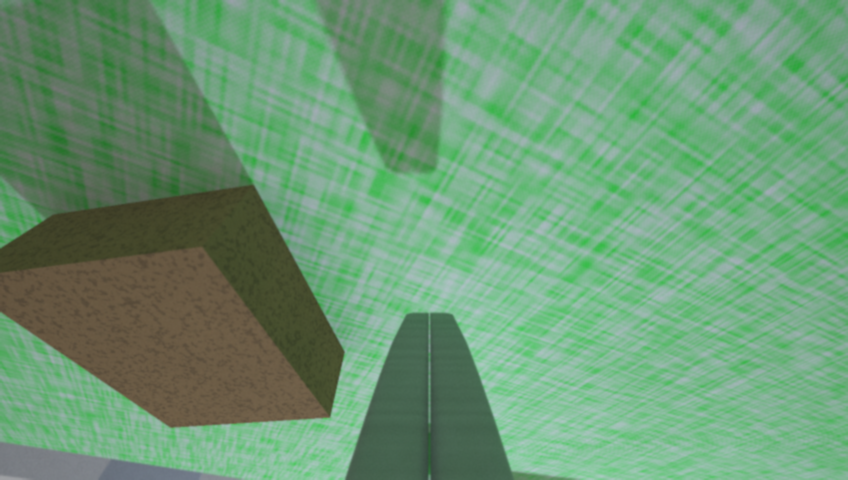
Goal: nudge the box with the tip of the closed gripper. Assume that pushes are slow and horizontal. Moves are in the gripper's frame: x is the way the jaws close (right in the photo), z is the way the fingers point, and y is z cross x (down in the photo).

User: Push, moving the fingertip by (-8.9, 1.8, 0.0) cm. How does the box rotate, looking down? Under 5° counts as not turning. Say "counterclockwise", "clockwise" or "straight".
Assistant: straight
